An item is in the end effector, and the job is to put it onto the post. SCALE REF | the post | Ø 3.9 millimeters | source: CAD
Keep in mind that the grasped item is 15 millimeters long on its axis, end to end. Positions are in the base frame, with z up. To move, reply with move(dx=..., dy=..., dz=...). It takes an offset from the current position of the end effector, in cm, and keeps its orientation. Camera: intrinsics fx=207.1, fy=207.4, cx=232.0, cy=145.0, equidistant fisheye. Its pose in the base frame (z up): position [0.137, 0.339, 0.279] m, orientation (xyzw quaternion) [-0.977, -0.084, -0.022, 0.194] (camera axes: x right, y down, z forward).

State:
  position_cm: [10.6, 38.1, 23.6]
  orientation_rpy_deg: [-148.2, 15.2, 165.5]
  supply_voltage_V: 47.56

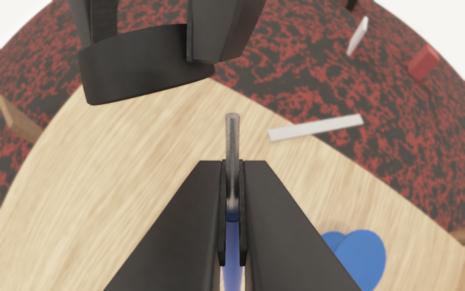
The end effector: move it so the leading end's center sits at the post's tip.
move(dx=2.8, dy=-0.9, dz=0.5)
